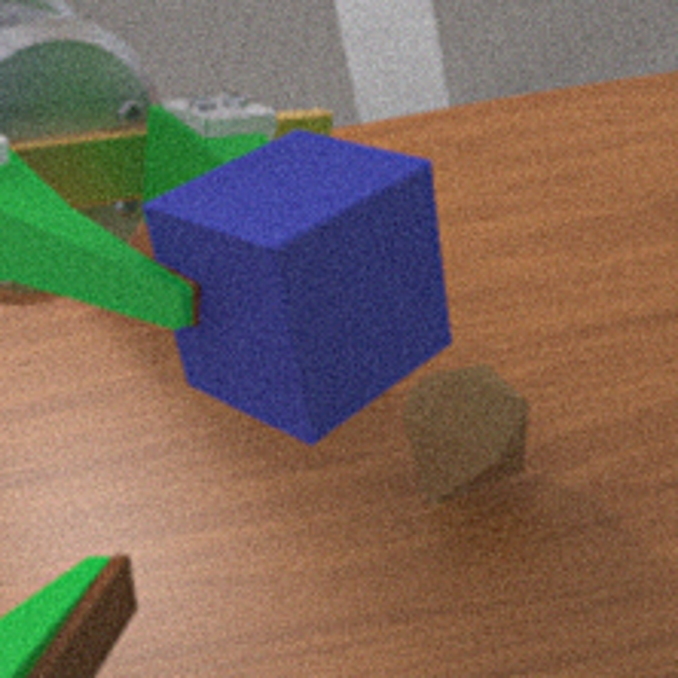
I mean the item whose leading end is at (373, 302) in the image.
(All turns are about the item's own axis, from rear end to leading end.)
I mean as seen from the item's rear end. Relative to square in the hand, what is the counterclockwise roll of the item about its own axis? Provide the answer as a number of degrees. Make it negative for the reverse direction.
-15
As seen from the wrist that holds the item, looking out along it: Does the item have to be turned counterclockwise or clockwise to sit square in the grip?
counterclockwise
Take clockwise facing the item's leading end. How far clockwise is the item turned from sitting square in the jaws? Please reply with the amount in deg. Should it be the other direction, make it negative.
-15
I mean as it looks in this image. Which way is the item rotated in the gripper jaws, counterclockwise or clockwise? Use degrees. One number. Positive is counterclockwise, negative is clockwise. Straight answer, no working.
+15
